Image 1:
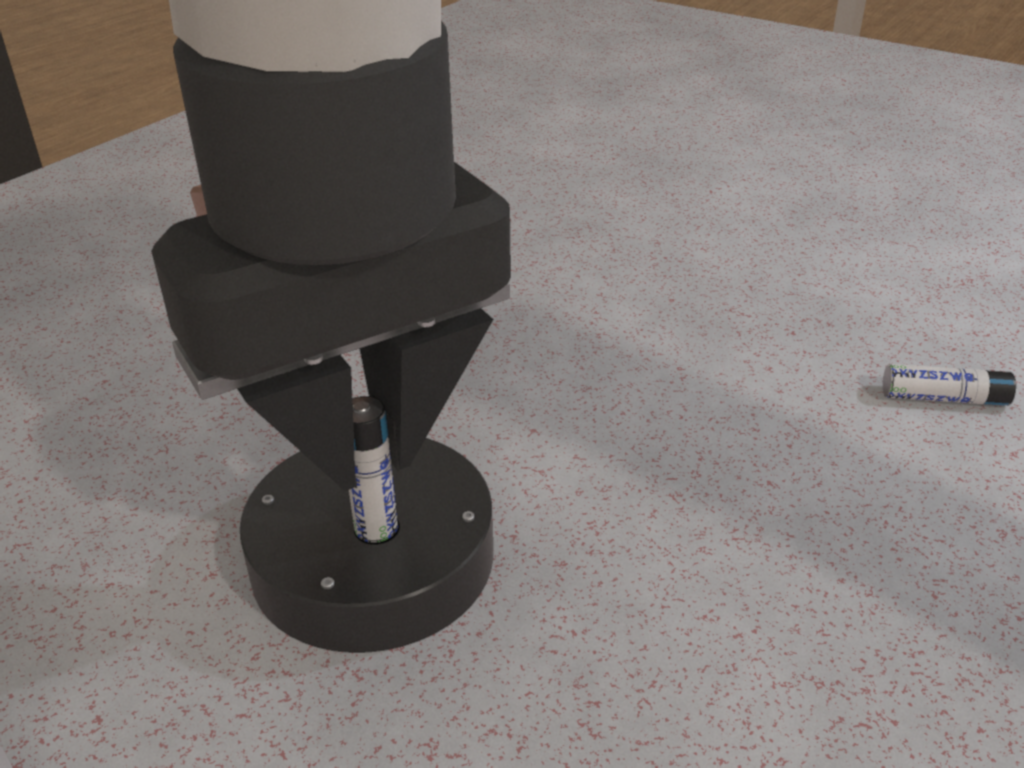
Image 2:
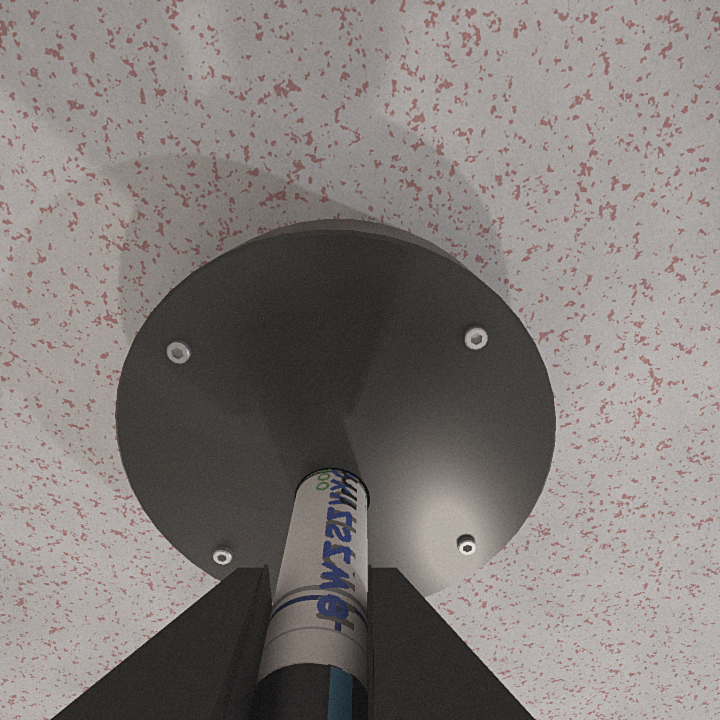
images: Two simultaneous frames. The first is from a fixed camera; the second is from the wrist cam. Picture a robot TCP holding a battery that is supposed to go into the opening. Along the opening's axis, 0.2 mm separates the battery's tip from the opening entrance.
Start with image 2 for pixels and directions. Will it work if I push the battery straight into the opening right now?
Yes. It's lined up and straight, so guide it straight in.
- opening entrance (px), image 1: [377, 528]
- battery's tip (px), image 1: [376, 527]
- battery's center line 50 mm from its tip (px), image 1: [361, 409]
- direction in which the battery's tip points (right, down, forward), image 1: [0.01, 0.80, 0.59]
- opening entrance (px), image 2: [332, 499]
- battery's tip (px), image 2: [331, 498]
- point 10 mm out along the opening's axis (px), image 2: [328, 534]
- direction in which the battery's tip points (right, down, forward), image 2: [0.00, -0.37, 0.93]
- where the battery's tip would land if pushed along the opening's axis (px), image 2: [331, 497]
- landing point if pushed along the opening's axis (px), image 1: [376, 527]

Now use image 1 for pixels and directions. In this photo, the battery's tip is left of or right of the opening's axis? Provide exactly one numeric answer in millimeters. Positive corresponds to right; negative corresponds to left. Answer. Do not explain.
-0.2
